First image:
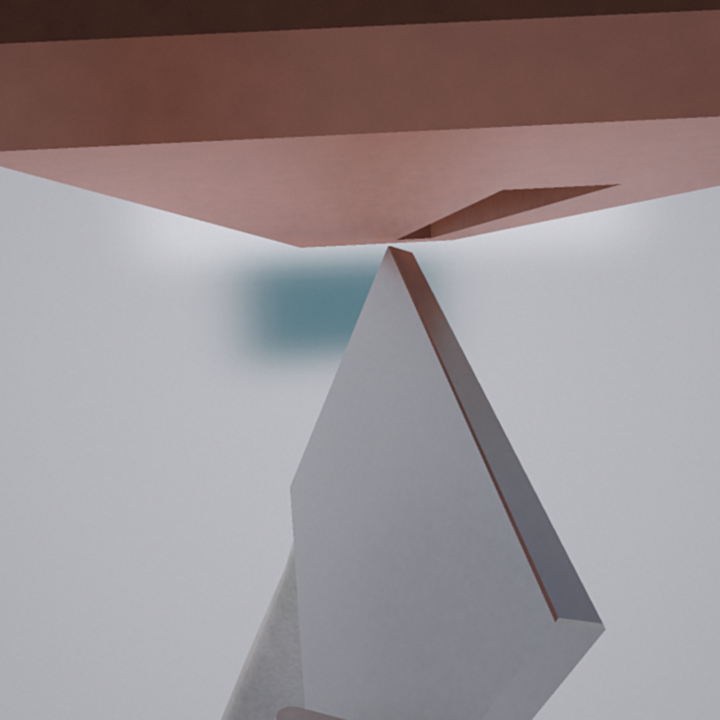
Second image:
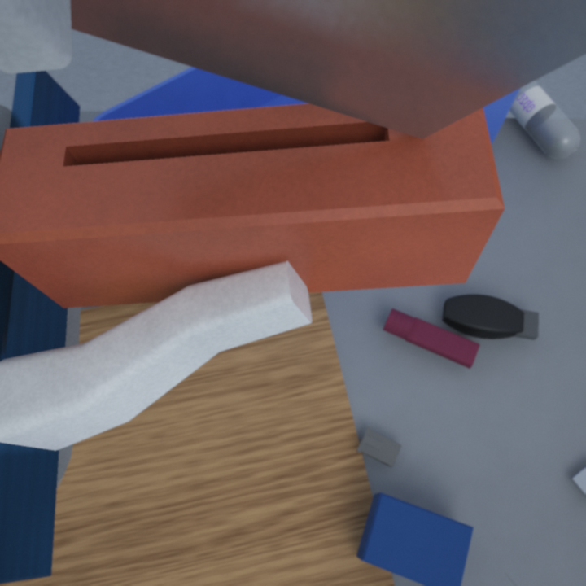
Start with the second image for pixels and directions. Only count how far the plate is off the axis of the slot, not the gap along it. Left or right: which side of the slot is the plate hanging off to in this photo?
right
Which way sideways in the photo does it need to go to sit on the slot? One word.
left
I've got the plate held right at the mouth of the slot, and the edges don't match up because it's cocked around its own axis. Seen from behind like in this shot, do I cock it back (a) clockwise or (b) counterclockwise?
b
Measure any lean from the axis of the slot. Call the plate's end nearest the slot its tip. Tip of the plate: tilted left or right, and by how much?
Left by 15°
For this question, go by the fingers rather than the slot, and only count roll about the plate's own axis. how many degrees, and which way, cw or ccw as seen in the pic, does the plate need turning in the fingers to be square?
15° ccw
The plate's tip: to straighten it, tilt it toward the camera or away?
Toward, by 27°.
